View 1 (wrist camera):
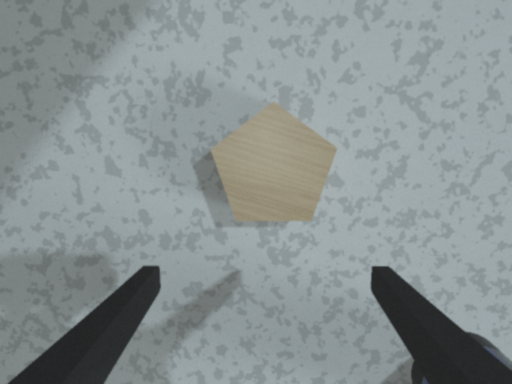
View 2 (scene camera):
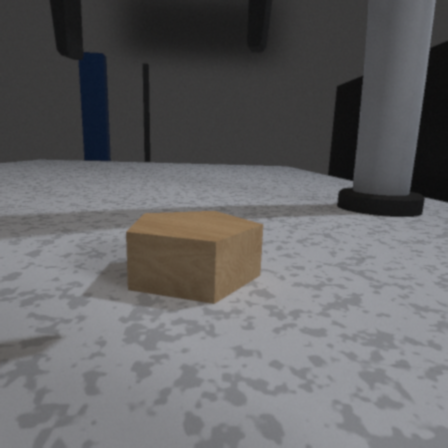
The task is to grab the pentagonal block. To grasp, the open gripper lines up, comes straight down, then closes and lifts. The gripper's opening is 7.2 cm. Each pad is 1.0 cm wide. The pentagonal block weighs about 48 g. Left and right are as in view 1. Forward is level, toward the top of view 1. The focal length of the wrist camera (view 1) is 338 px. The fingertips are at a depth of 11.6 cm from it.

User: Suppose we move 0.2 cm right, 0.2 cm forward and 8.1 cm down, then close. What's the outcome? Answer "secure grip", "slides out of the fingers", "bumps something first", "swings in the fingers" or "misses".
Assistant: secure grip

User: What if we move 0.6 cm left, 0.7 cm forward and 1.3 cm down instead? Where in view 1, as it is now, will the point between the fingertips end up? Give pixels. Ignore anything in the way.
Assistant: [248, 244]

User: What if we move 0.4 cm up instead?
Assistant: [264, 281]
